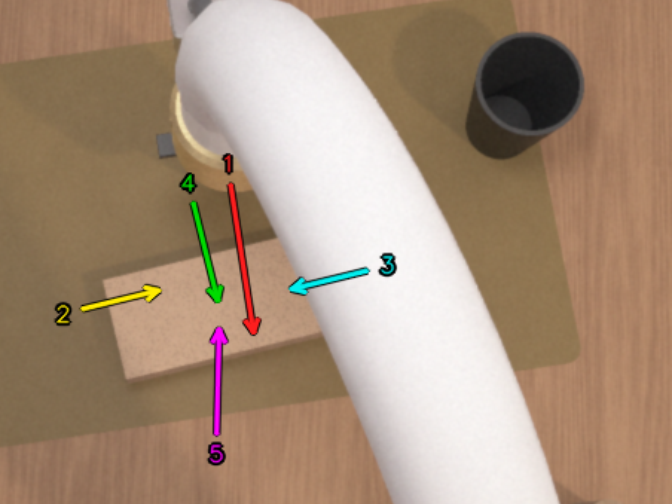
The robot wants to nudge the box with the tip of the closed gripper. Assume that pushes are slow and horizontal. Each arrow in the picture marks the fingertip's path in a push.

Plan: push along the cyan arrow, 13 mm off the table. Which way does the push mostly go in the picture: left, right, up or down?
left

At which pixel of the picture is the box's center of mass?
(216, 308)

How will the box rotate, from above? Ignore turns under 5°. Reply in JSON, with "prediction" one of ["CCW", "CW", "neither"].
{"prediction": "neither"}
